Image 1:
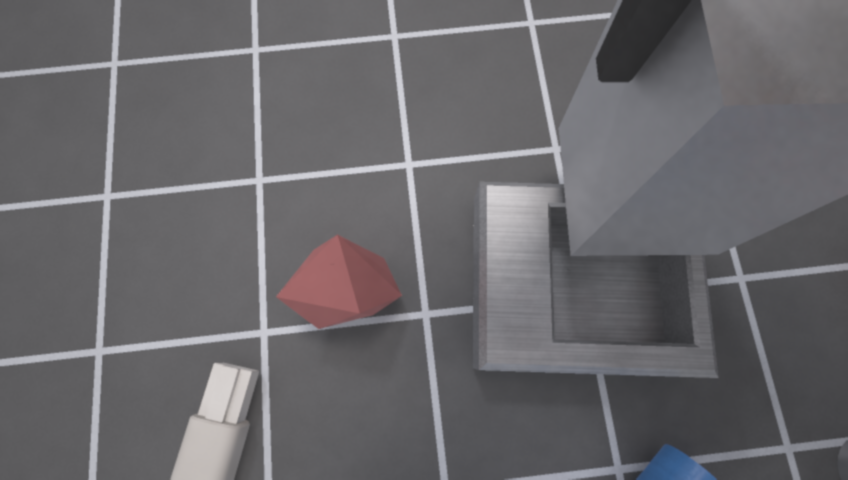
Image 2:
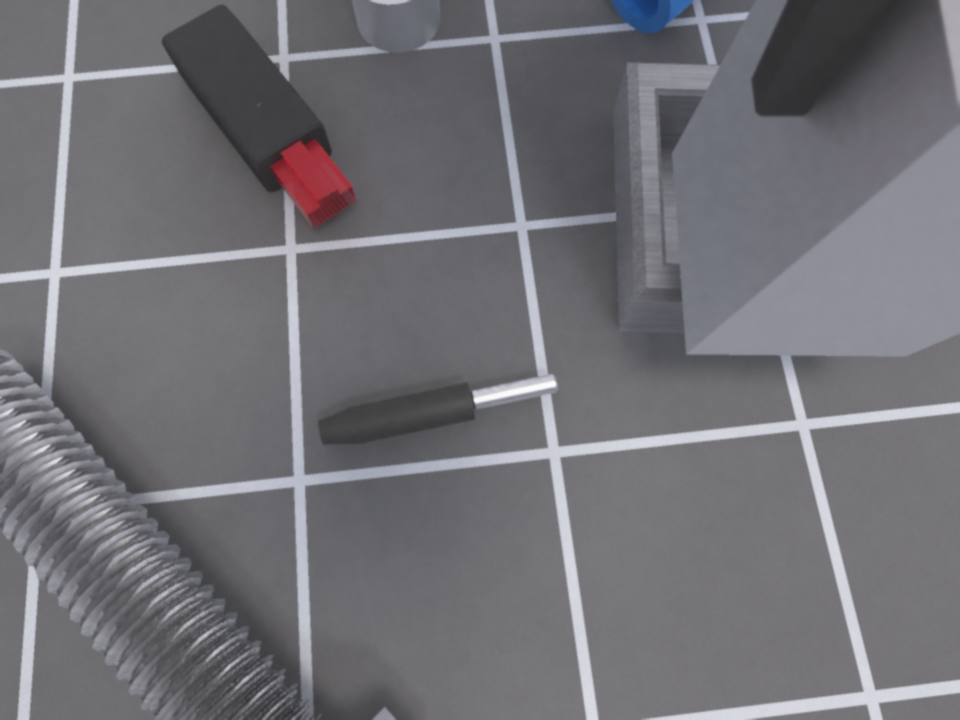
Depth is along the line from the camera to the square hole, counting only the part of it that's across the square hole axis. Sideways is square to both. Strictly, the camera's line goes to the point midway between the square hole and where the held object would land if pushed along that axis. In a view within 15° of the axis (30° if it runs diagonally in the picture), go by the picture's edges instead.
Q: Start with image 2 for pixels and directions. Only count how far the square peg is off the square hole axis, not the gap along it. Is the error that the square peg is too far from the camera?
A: No
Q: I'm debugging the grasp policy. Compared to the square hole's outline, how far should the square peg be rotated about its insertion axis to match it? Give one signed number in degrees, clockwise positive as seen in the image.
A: 2°
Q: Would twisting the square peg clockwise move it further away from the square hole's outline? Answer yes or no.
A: No
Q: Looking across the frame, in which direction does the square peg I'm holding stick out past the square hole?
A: To the right.
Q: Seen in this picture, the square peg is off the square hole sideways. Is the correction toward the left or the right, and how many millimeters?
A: Toward the left, 12.4 mm
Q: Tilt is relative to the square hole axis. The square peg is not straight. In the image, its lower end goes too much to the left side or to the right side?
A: left
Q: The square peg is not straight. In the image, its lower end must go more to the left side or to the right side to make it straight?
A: right
